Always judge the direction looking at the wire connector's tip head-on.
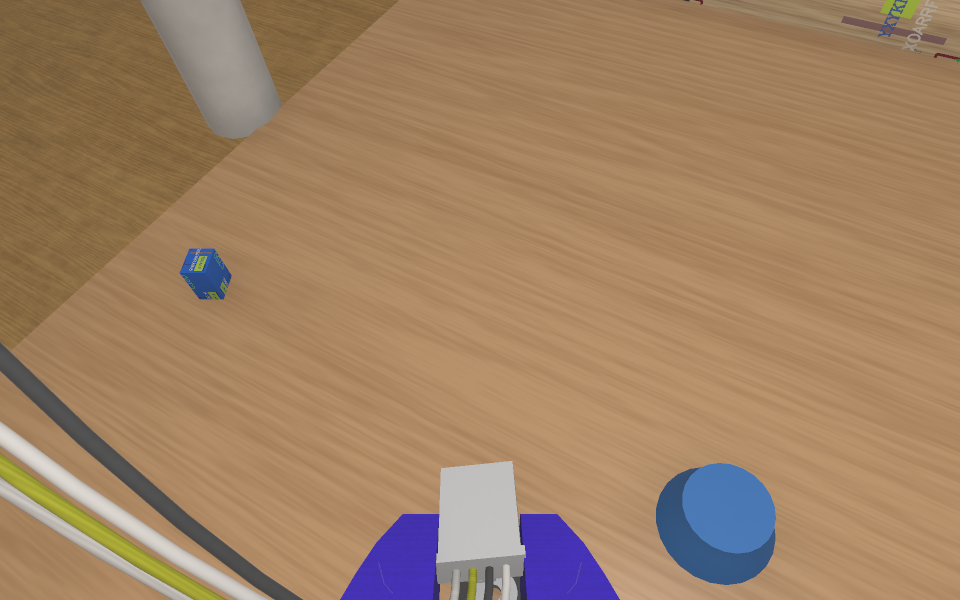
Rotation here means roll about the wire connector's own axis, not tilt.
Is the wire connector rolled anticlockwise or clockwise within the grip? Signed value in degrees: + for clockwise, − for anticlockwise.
6.6
